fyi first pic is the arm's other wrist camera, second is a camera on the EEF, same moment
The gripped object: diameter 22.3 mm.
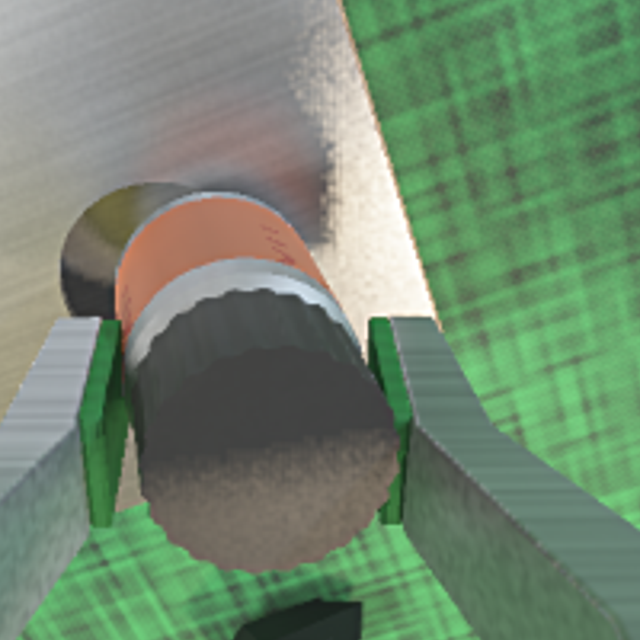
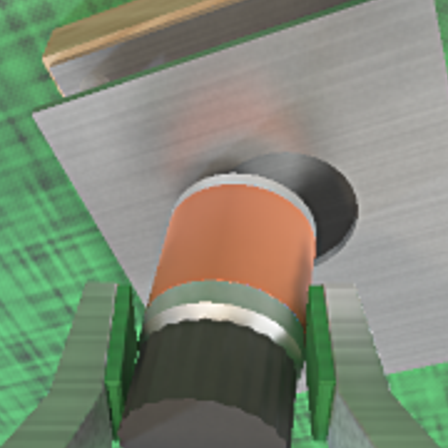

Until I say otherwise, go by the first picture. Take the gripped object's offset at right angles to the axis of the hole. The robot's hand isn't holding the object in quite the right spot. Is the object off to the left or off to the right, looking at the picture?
It's off to the right.

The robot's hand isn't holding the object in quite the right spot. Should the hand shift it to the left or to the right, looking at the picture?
It should shift it to the left.

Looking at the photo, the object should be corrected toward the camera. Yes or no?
No

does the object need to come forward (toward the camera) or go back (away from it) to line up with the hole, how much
back, 1 mm

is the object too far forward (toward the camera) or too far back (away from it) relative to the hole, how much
too far forward, 1 mm

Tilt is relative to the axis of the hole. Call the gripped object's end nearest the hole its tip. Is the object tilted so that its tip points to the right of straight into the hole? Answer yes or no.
no

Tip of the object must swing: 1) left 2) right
2

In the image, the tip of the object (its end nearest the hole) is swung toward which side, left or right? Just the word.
left

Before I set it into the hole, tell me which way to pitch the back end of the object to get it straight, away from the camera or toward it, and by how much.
Away from the camera by 5.0°

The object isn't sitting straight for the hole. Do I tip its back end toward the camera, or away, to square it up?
Away
